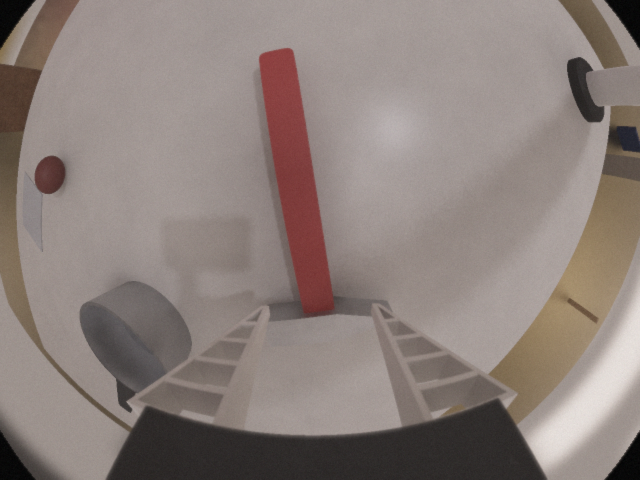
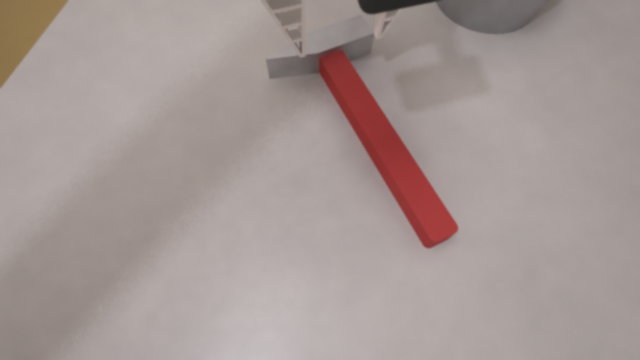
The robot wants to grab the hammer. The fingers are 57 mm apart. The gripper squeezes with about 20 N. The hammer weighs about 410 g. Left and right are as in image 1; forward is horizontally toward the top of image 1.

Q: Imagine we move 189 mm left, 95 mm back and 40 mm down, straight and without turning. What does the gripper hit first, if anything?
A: The pan
